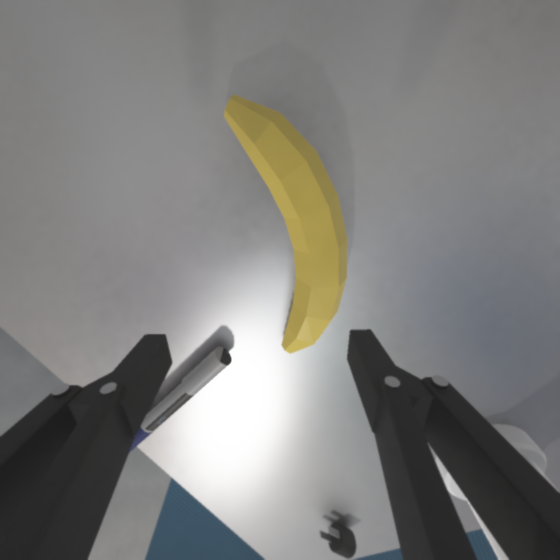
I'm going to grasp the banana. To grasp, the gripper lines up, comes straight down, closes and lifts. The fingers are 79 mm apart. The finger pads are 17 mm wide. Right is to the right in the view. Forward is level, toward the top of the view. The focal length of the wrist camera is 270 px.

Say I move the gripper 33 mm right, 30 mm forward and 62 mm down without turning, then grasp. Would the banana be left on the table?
No
